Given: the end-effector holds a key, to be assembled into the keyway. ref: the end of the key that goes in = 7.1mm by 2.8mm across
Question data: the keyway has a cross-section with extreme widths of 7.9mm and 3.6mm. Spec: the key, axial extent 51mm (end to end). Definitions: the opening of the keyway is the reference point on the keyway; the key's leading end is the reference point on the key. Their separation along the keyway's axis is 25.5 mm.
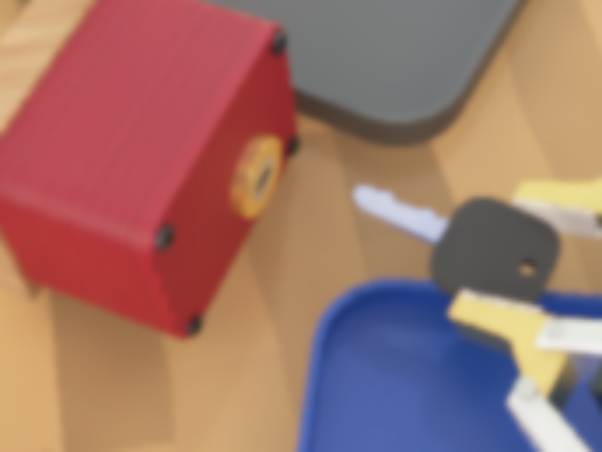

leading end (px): [356, 193]
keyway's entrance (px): [263, 178]
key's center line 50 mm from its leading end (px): [543, 277]
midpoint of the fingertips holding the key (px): [493, 257]
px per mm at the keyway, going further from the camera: 1.2
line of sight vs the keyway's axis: 71.6°
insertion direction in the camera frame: [-0.91, -0.32, 0.25]
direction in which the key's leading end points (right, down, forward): [-0.87, -0.40, 0.29]
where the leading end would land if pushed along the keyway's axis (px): [263, 161]
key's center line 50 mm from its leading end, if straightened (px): [551, 259]
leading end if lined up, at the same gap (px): [355, 210]
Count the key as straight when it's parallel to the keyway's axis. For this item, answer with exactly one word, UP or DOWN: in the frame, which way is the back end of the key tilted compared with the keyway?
DOWN
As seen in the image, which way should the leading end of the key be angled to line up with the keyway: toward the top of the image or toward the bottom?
bottom
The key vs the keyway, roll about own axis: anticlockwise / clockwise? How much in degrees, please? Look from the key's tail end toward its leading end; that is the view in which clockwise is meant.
Hard to tell from this view: probably between 27.0° clockwise and 30.0° anticlockwise. A closer look or another angle would help.
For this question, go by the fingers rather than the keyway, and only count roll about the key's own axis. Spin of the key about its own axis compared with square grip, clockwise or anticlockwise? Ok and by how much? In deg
Can't tell exactly from this view: somewhere between 40.0° clockwise and 17.0° anticlockwise. I'd look again from closer, or from another side.
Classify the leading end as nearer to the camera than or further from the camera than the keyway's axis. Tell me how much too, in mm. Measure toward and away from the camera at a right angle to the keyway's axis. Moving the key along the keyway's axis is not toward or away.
Unclear from this view: somewhere between 12 mm nearer and 1 mm further. I'd look again from closer, or from another side.
